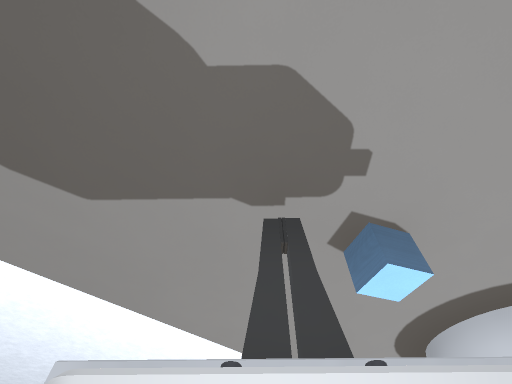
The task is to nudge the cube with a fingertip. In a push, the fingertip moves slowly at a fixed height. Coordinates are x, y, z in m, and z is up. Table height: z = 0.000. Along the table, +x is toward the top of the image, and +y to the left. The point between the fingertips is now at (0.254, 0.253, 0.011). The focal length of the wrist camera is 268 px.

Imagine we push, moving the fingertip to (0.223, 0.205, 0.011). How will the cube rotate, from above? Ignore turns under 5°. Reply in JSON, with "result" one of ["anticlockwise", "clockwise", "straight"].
{"result": "anticlockwise"}

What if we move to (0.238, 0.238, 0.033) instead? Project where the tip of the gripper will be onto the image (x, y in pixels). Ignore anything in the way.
(318, 286)

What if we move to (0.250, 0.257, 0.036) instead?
(274, 275)

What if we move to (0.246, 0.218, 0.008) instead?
(352, 229)

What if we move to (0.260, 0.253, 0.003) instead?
(280, 200)
